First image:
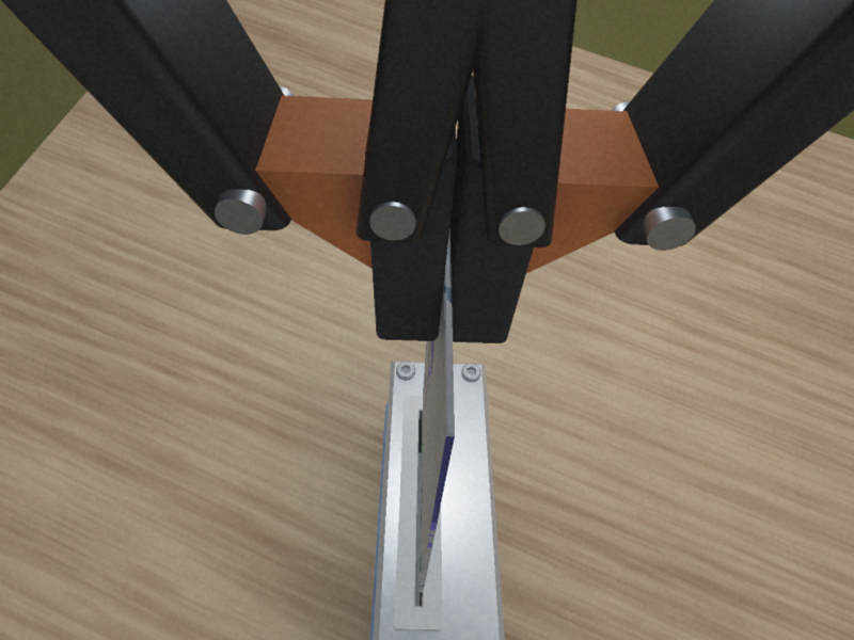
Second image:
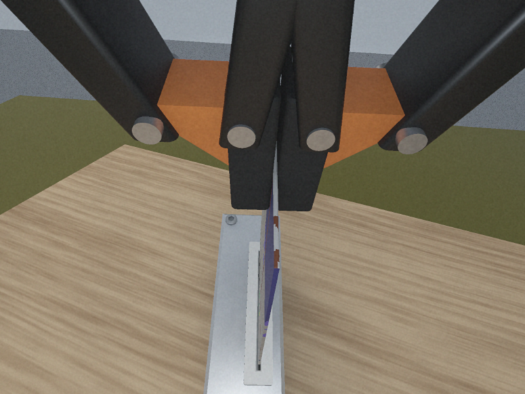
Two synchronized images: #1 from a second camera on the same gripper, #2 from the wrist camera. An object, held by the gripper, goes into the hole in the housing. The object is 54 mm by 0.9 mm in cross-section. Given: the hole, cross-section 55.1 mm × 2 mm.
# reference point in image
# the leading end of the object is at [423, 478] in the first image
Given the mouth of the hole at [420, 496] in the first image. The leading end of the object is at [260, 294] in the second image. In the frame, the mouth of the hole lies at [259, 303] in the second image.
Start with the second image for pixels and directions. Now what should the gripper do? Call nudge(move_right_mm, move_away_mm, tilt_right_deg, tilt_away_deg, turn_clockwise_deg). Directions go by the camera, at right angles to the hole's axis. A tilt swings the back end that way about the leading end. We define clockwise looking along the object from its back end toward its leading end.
nudge(0.3, 0.4, 0, 0, 0)
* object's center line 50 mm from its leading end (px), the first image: [432, 382]
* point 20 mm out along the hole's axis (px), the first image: [422, 470]
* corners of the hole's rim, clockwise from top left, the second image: [258, 251], [262, 251], [260, 369], [256, 369]
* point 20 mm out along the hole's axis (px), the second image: [261, 287]
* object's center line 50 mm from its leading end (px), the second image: [266, 235]
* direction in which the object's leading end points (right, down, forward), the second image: [-0.04, 0.61, 0.79]
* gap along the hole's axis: 13 mm
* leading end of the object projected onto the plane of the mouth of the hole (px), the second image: [258, 304]
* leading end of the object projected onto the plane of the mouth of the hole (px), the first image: [421, 495]

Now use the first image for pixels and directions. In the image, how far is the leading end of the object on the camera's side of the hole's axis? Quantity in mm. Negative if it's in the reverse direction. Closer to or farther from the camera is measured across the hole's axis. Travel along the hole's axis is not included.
0
